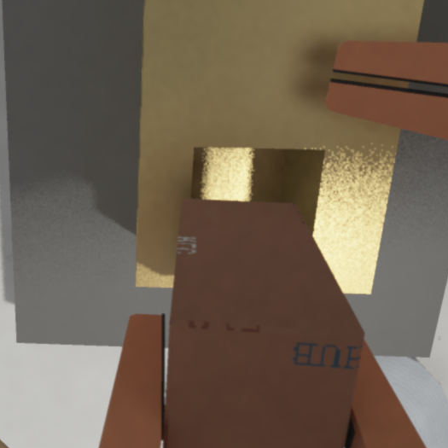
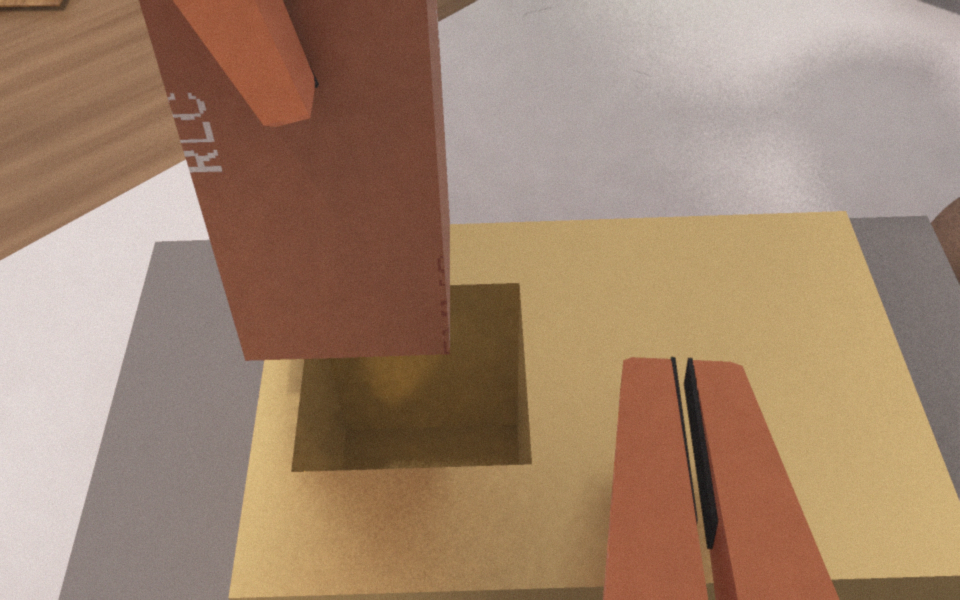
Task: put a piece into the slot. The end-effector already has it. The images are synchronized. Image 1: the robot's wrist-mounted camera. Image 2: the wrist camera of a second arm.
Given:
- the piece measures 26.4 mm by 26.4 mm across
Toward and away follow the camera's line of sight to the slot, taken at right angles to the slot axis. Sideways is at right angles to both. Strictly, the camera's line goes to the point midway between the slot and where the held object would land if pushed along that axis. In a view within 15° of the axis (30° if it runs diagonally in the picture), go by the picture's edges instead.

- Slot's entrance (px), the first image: (252, 211)
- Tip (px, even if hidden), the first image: (233, 252)
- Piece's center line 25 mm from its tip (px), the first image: (238, 291)
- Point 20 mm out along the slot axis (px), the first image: (267, 235)
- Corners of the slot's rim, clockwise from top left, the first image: (193, 147), (325, 149), (308, 271), (186, 267)
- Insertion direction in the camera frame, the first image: [0.05, -0.37, 0.93]
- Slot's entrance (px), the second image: (413, 370)
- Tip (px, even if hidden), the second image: (355, 290)
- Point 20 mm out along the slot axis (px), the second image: (402, 278)
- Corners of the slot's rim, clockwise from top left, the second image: (312, 289), (519, 282), (532, 464), (290, 472)
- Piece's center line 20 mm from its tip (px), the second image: (336, 174)
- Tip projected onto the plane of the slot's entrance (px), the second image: (364, 339)
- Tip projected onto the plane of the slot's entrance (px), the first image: (227, 238)
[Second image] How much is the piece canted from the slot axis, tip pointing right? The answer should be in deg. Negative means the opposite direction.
-1
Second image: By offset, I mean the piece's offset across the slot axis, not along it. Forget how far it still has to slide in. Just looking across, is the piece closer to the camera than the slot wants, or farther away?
farther away
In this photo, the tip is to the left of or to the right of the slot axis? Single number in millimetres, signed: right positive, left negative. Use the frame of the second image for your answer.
-6.4
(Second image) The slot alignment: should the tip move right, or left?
Right
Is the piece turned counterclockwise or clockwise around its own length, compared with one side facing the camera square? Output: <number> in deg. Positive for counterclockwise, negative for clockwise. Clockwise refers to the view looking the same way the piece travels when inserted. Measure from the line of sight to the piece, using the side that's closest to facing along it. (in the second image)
-10
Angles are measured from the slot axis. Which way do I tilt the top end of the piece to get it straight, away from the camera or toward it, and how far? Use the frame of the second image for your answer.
Toward the camera, 5 degrees
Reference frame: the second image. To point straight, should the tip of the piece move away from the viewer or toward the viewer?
away
